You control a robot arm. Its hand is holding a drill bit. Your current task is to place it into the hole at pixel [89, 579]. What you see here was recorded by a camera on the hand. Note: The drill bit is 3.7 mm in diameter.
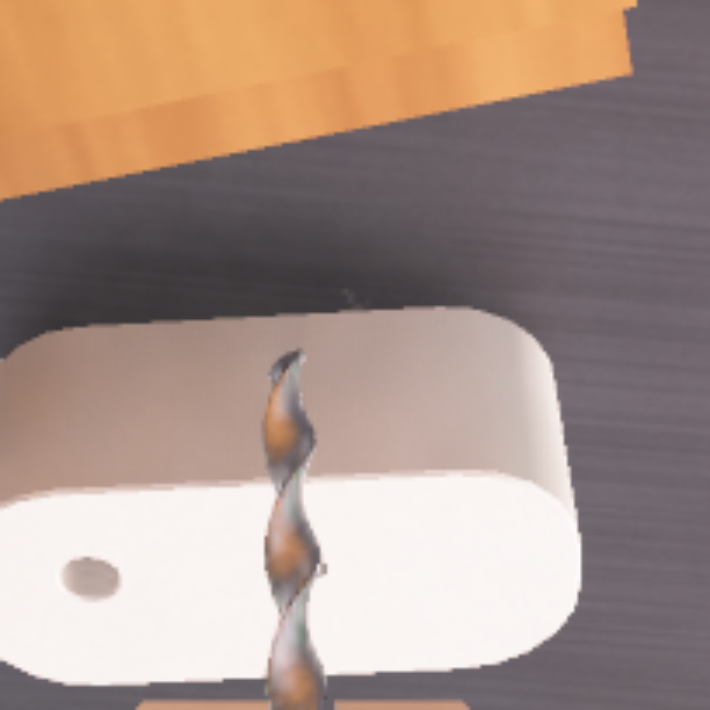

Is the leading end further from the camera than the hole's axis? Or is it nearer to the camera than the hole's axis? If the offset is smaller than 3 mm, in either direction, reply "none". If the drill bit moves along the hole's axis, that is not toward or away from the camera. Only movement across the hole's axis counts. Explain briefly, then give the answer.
Leading end at [286, 364], hole at [89, 579]
Gap along the axis ≈ 0.4 mm
Pushed straight in, it lands at [286, 361]
Its miss has a component of 230.8 px nearer to the camera
Scale that way ≈ 9.57 px/mm
Offset = 230.8 / 9.57 = 24.1 mm
=> nearer
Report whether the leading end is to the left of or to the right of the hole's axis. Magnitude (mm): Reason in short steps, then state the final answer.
Leading end at [286, 364], hole at [89, 579]
Gap along the axis ≈ 0.4 mm
Pushed straight in, it lands at [286, 361]
Its miss has a component of 181.0 px to the right
Scale that way ≈ 13.58 px/mm
Offset = 181.0 / 13.58 = 13.3 mm
=> right, 13.3 mm
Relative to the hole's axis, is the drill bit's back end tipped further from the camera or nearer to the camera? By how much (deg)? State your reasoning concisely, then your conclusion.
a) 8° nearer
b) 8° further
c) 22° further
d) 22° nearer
Leading end at [286, 364]
20 mm back along its center line: [294, 612]
If it were straight, that would be at [284, 582]
The difference has a component of 31.7 px further from the camera
At about 10.84 px/mm, that's 31.7 / 10.84 = 2.9 mm
Its back end leans asin(2.9 / 20) = 8° that way, so its leading end points nearer to the camera
=> b
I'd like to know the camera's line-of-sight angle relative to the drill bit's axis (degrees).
50°
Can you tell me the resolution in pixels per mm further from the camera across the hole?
8.6
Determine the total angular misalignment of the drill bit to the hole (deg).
9°
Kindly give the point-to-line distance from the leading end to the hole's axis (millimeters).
27.5 mm
